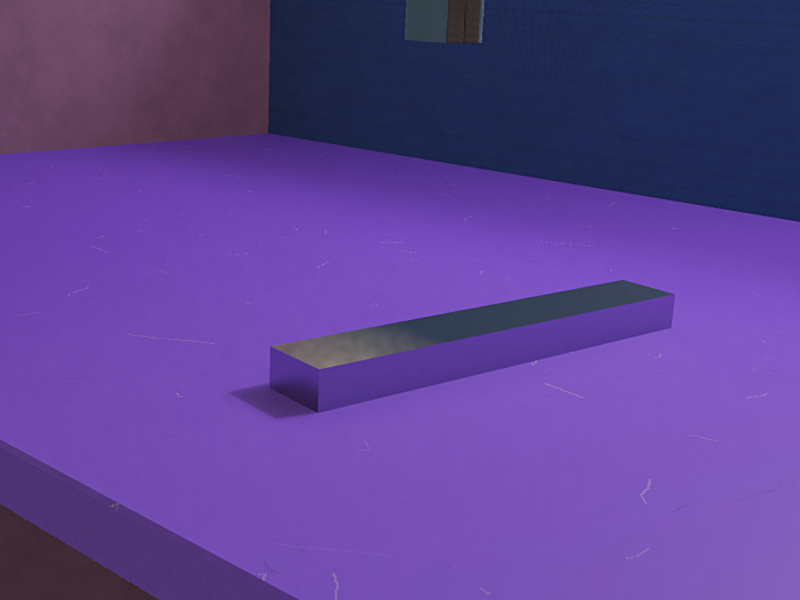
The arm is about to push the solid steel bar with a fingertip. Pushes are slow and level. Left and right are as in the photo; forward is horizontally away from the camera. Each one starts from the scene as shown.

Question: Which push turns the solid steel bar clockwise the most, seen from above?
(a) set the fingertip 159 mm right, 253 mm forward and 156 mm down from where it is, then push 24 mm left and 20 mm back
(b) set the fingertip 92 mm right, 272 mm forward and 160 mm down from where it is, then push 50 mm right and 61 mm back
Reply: (b)
